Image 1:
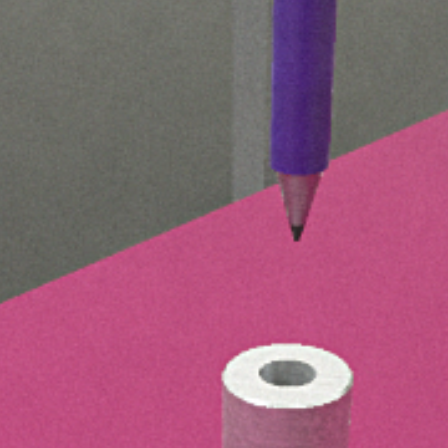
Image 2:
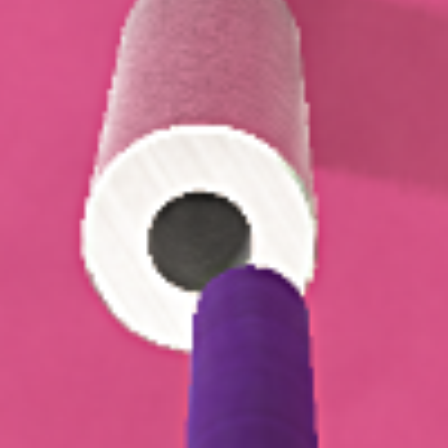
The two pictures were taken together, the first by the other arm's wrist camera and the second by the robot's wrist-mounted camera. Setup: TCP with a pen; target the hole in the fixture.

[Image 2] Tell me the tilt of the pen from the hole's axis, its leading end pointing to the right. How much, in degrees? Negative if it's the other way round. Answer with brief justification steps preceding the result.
Leading end at (251, 275)
30 mm back along its center line: (251, 431)
If it were straight, that would be at (252, 430)
The difference has a component of 1.1 px to the left
At about 17.83 px/mm, that's 1.1 / 17.83 = 0.1 mm
Its rear end leans asin(0.1 / 30) = 0° that way
Final answer: 0
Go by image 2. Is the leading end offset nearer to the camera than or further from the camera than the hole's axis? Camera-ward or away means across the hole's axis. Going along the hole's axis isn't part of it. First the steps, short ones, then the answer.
Image 2: leading end at (251, 275), hole at (200, 242)
Image 1: leading end at (296, 240), hole at (287, 373)
Let g be the gap along the axis, d the offset away from image 2's camera, and s the offset to the right in image 2
s ≈ 3.6 mm
In image 2 it looks 2.0 mm out along the axis: 0.28 g + 0.96 d - 0.03 s = 2.0
In image 1 it looks 16.8 mm out along the axis: 0.88 g - 0.33 d + 0.34 s = 16.8
Solving: g = 16.7 mm, d = -2.7 mm
Final answer: Nearer
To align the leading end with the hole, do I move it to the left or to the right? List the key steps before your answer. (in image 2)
Leading end at (251, 275), hole at (200, 242)
Gap along the axis ≈ 16.7 mm
Pushed straight in, it lands at (250, 208)
Its miss has a component of 49.3 px to the right
Scale that way ≈ 13.74 px/mm
Offset = 49.3 / 13.74 = 3.6 mm
Final answer: Left
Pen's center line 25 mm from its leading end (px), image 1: (303, 37)
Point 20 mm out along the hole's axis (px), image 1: (292, 229)
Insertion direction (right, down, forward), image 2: [0.01, -0.38, 0.92]
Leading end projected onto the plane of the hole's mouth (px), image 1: (292, 357)
